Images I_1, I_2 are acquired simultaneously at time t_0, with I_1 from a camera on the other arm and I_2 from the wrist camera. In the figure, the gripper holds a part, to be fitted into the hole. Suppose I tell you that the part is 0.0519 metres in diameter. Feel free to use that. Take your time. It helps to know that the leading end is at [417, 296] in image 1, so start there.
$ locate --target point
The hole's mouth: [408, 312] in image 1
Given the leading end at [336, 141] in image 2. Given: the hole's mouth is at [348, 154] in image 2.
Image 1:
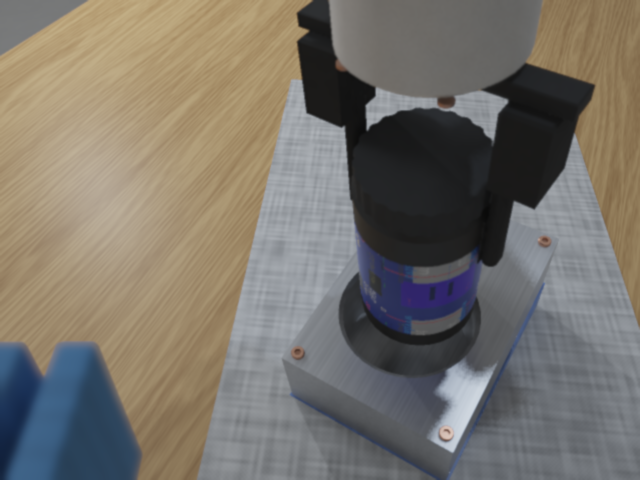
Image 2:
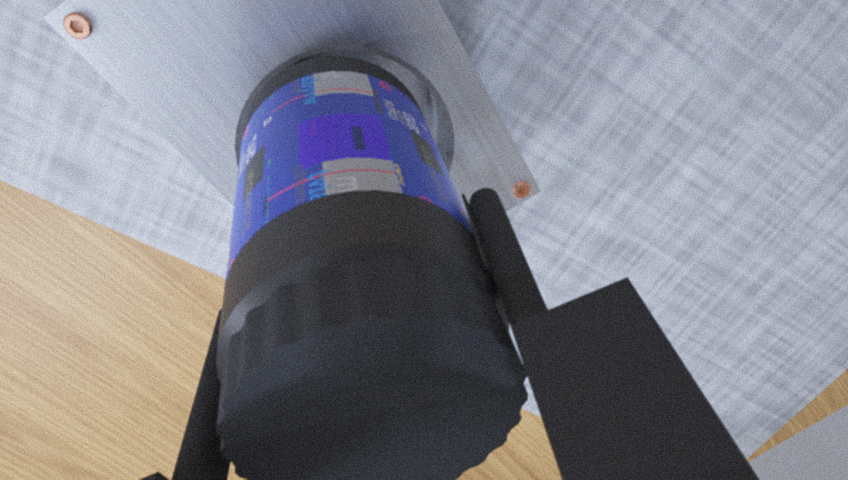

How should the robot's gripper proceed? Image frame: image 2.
Shift the part 6.6 mm further from the camera. Then push it straight in.
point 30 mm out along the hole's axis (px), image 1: [410, 277]
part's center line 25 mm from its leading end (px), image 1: [418, 267]
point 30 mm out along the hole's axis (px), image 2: [355, 207]
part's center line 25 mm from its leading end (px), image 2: [343, 187]
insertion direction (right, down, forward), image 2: [-0.17, -0.58, 0.80]
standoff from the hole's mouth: 4.3 mm
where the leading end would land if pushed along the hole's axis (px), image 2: [336, 135]
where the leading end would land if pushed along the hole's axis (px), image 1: [417, 300]
